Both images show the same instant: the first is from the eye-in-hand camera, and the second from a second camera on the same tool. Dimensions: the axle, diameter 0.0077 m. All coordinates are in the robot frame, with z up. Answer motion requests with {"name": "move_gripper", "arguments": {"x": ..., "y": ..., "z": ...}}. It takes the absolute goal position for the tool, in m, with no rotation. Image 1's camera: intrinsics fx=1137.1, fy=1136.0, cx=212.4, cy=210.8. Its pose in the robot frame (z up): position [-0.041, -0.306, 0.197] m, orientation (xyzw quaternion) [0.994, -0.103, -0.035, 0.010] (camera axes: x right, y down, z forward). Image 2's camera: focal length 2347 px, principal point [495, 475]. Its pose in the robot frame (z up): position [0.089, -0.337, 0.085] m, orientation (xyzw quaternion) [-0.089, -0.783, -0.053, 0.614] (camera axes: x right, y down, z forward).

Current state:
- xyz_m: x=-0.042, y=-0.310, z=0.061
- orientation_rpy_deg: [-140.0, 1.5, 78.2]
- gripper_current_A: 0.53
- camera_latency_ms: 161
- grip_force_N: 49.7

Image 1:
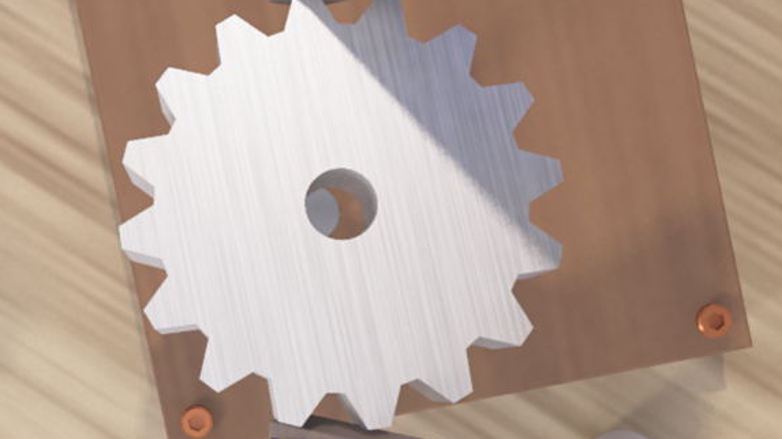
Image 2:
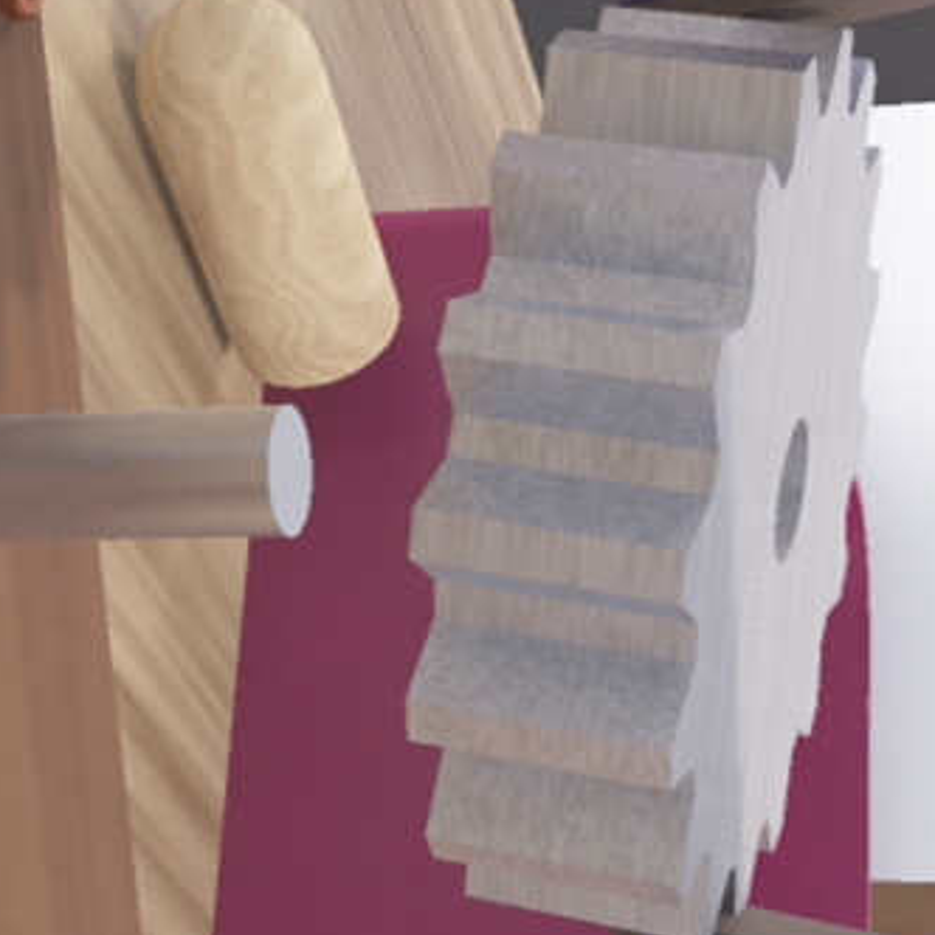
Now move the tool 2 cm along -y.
{"name": "move_gripper", "arguments": {"x": -0.042, "y": -0.330, "z": 0.061}}
